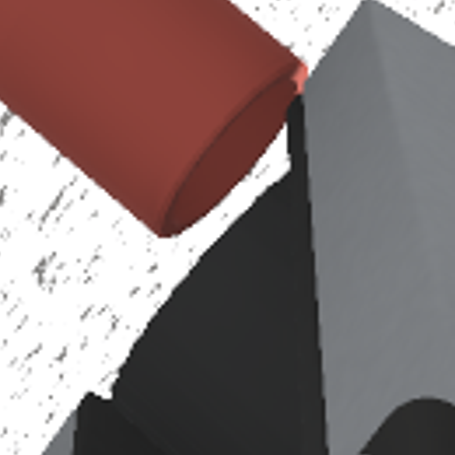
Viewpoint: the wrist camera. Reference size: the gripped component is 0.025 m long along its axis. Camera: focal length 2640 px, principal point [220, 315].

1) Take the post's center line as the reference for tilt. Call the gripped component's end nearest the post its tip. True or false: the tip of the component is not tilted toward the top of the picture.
False
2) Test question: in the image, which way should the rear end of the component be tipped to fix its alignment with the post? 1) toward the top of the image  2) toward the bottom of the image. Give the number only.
1
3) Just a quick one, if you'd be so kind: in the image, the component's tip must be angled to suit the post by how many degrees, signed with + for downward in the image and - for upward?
+1.6°
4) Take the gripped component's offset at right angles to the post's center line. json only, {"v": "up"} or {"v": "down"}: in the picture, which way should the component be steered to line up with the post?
{"v": "up"}
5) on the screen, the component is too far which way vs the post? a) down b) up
a
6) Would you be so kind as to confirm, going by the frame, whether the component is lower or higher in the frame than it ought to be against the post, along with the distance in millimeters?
Lower, 4 mm
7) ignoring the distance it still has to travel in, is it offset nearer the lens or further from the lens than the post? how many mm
further from the lens, 5 mm
